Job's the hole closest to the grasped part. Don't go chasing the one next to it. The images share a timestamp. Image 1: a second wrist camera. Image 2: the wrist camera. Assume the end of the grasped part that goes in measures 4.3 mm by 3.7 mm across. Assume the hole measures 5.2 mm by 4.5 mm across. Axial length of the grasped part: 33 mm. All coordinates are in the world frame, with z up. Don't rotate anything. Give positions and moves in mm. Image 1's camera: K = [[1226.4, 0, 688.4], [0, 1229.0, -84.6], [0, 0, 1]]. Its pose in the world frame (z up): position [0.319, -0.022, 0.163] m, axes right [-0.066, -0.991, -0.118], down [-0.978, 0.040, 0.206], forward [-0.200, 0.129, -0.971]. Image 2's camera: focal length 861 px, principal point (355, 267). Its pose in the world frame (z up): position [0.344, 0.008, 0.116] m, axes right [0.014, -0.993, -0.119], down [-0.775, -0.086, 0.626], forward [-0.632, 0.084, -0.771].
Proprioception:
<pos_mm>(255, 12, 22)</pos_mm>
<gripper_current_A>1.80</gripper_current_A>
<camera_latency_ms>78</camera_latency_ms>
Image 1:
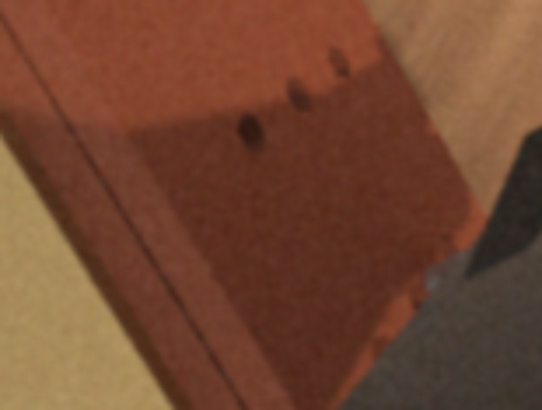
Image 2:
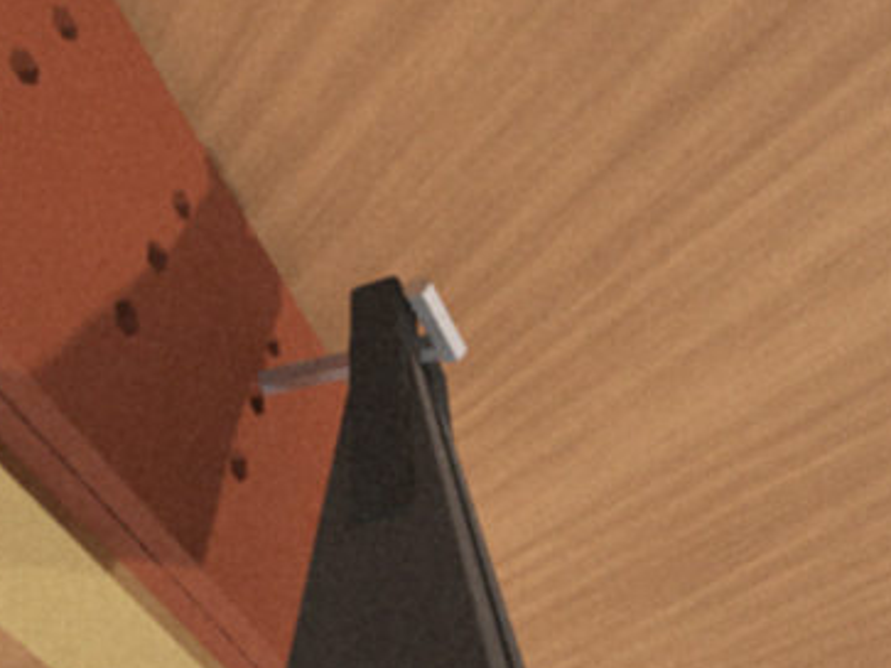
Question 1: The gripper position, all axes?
(255, 12, 22)

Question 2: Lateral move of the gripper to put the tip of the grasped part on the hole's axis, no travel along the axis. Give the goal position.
(255, 12, 26)
